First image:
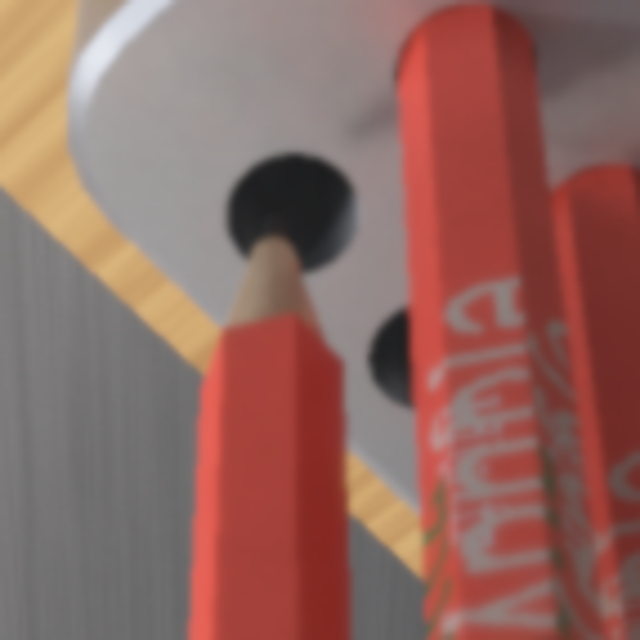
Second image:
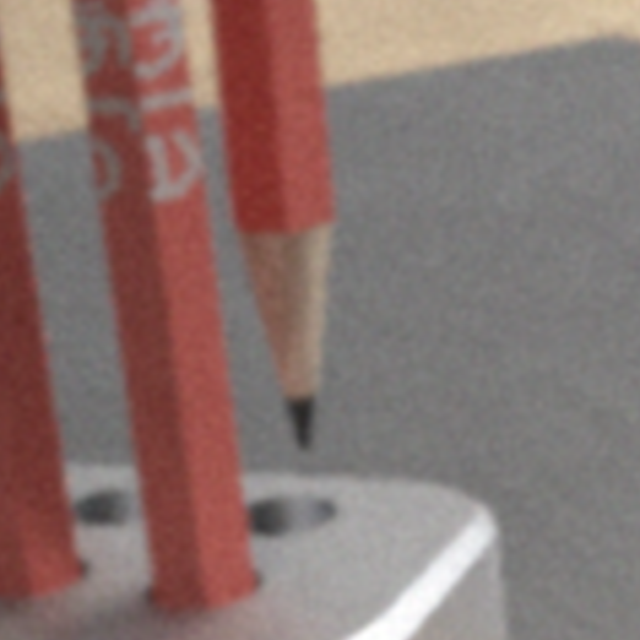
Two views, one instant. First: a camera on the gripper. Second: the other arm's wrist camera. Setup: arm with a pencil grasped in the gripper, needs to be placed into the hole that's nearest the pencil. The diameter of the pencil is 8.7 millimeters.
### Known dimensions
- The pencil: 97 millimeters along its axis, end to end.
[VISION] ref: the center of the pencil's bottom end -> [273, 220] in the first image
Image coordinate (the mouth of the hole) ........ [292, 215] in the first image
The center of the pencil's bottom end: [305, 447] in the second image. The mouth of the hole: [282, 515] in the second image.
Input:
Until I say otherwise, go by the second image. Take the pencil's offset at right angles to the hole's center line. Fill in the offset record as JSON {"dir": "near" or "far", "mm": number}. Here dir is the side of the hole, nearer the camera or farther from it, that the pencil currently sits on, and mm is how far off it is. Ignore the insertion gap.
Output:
{"dir": "near", "mm": 3}
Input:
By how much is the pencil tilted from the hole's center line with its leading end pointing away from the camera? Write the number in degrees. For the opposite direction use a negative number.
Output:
2
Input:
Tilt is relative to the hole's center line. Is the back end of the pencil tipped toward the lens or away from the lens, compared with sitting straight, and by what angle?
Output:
Toward the lens, 2°
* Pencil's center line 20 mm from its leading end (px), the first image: [272, 387]
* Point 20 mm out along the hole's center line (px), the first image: [291, 387]
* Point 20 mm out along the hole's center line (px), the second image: [253, 275]
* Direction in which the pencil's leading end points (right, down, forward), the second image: [0.06, 0.91, 0.41]
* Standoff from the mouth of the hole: 6 mm
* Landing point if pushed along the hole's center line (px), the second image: [313, 523]
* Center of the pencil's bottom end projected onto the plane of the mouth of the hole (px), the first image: [274, 168]
